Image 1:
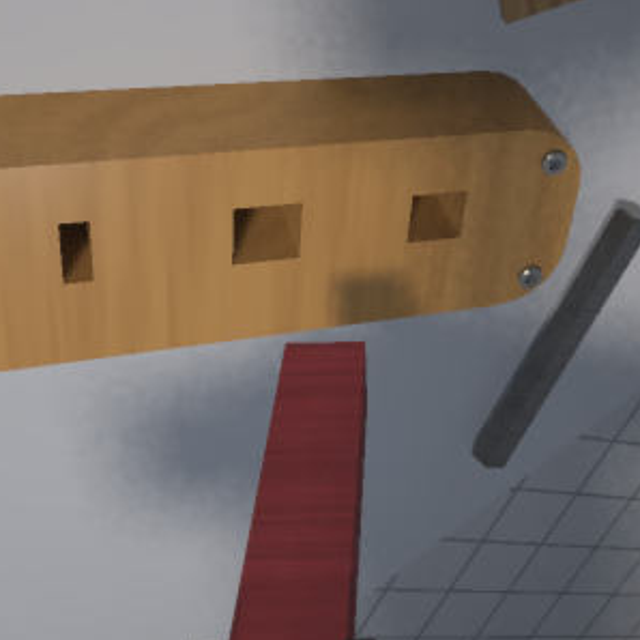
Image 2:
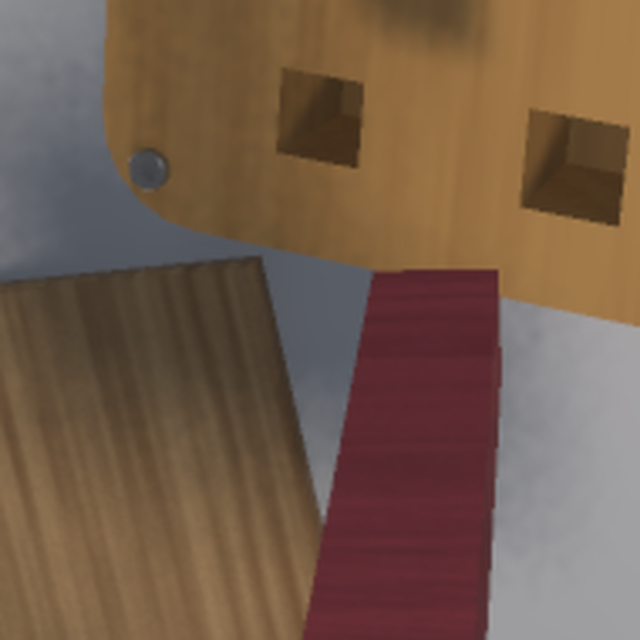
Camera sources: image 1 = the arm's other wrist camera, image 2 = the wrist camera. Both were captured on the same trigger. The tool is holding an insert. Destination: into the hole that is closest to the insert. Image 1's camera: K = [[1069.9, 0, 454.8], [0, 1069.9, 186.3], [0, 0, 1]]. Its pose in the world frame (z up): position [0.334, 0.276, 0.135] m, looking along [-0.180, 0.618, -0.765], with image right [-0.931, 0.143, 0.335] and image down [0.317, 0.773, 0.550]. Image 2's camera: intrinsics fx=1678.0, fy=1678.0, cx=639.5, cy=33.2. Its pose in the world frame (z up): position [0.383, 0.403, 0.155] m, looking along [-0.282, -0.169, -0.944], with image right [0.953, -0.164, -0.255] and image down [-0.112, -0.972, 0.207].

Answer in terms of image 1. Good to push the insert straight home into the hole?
Not yet. Swing the insert's rear end 14° right and 15° farther from the camera, pivoting on its leading end. Turn it 5° clockwise, as seen from its rear end. Shift the insert 0.0012 m left and 0.0023 m farther from the camera. Then push it straight in.
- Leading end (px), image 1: (327, 375)
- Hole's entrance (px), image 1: (267, 234)
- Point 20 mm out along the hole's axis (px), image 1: (300, 329)
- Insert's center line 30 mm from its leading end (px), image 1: (304, 569)
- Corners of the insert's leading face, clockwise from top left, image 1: (285, 342), (365, 341), (367, 407), (289, 409)
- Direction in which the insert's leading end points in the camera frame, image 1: [-0.04, -0.40, 0.91]
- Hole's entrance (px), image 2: (574, 167)
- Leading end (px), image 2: (438, 322)
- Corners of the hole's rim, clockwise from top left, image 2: (529, 108), (630, 127), (618, 227), (519, 207)
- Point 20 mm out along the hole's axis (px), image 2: (499, 240)
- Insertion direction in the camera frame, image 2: [0.25, -0.21, 0.94]
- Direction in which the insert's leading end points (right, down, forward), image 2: [-0.04, -0.40, 0.91]
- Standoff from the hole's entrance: 0.0310 m
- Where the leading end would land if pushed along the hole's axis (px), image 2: (566, 194)
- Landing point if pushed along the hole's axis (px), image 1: (271, 218)
